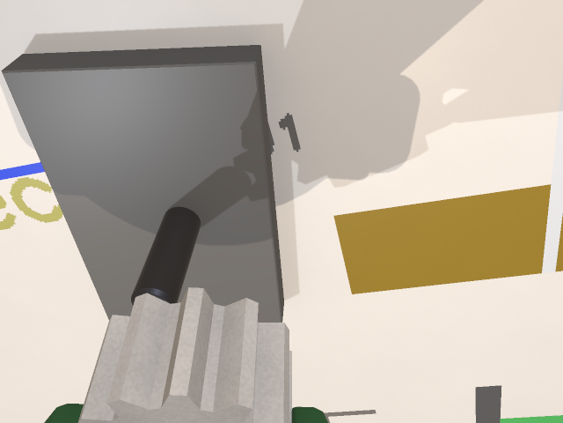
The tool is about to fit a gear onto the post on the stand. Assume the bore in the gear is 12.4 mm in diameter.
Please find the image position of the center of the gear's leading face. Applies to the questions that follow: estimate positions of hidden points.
(201, 343)

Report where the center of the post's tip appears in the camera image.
(152, 306)

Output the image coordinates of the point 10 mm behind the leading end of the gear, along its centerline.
(195, 384)

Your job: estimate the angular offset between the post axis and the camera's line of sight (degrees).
52 deg

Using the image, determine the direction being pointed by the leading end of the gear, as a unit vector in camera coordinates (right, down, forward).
[0.01, -0.70, 0.72]

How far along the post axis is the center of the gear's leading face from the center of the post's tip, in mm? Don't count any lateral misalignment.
12.3 mm

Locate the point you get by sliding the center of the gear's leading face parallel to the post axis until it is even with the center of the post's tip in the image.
(210, 303)

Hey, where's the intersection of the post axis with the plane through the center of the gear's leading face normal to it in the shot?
(138, 346)

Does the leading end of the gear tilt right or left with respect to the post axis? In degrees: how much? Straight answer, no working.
left, 5 deg

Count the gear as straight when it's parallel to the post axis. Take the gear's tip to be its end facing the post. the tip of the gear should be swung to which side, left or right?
right

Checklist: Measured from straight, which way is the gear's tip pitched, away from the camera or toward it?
The tip is pitched 4° toward the camera.

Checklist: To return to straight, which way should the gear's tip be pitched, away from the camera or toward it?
The tip should be pitched 4° away from the camera.

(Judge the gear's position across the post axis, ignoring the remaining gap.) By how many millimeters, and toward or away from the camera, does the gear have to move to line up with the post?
7.0 mm away from the camera.

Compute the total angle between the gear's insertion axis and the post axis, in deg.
6 deg
